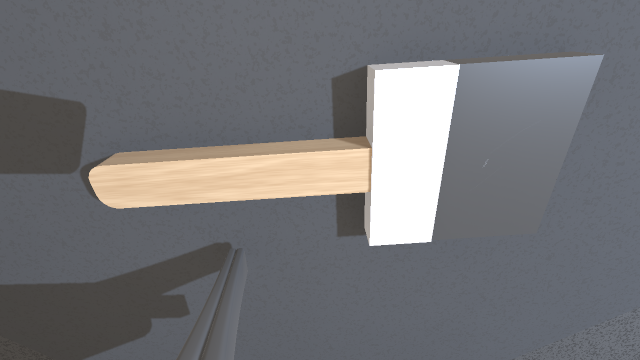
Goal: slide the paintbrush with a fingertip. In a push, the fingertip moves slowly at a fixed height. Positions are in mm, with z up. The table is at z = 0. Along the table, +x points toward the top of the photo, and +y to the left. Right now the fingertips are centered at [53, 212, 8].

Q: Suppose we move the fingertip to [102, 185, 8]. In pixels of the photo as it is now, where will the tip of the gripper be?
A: [295, 158]

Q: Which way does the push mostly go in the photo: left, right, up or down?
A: up

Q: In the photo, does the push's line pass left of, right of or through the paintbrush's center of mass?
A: Left of it

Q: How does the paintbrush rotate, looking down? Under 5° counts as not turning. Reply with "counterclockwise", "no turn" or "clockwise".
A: clockwise
